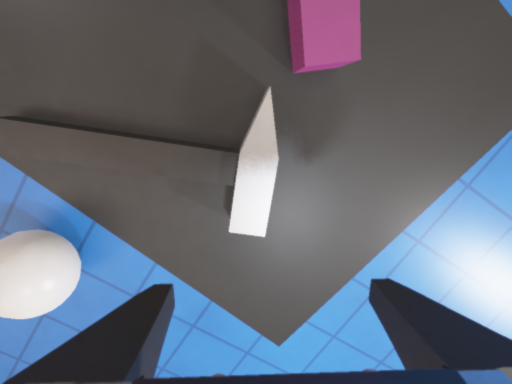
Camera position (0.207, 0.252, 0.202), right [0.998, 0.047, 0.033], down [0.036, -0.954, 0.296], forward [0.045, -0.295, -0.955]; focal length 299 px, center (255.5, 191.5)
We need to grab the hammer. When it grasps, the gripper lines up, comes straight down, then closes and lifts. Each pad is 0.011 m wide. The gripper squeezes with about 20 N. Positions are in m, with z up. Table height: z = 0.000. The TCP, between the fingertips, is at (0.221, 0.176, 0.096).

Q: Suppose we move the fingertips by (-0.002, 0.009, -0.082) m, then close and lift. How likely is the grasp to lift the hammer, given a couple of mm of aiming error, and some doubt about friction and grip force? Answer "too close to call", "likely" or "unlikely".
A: likely

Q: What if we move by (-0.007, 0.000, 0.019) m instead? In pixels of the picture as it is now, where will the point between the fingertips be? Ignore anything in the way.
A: (257, 324)

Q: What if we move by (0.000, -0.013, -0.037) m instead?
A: (265, 270)

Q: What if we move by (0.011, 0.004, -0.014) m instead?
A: (295, 265)

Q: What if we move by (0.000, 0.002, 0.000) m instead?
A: (273, 287)

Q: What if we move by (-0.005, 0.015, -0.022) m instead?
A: (259, 234)
